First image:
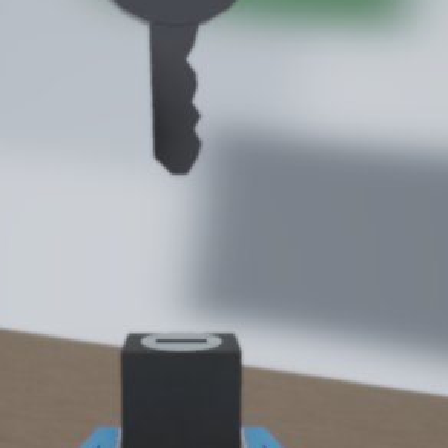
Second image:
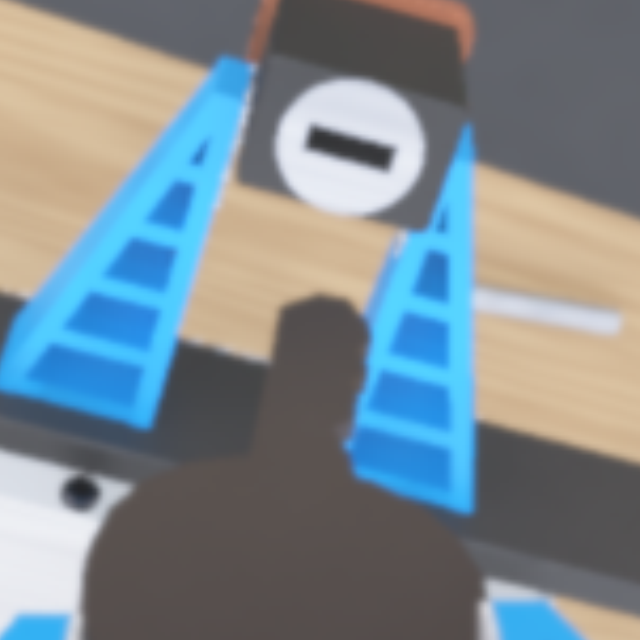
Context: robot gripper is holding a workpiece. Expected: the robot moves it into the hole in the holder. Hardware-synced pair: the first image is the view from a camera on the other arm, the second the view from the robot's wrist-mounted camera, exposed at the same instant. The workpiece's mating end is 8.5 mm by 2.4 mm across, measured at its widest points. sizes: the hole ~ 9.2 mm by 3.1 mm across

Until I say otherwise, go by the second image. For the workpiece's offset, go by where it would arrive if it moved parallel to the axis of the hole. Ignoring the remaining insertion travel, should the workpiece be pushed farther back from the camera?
No.

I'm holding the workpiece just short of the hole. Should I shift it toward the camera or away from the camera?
I should shift it toward the camera.

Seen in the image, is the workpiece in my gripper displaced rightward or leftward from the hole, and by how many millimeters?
Leftward, 0.9 mm

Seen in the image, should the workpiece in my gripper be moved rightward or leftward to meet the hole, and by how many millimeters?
Rightward, 0.9 mm

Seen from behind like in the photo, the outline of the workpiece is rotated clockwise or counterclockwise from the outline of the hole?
counterclockwise

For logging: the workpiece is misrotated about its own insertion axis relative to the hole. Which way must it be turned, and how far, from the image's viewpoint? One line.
clockwise 7 degrees

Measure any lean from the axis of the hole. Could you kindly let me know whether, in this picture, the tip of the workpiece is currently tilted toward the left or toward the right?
The tip is tilted toward the right.

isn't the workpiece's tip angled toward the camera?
yes
